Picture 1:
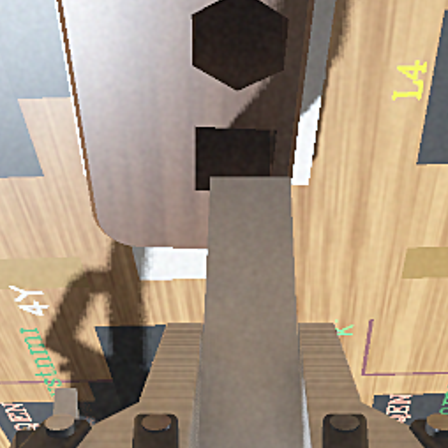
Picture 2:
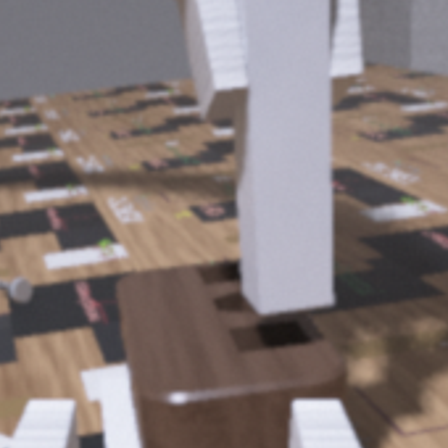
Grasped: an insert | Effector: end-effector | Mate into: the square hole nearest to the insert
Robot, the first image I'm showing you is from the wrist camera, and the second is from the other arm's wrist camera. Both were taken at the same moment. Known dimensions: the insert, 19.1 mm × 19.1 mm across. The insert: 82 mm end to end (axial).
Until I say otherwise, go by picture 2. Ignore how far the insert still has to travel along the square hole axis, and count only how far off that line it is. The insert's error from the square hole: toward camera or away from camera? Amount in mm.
Toward camera, 3.6 mm.
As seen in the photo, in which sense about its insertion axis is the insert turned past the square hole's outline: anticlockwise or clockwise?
anticlockwise
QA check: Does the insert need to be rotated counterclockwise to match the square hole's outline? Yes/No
No
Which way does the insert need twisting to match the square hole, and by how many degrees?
Clockwise, 3°
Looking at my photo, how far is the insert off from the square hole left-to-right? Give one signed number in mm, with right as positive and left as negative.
+5.1 mm
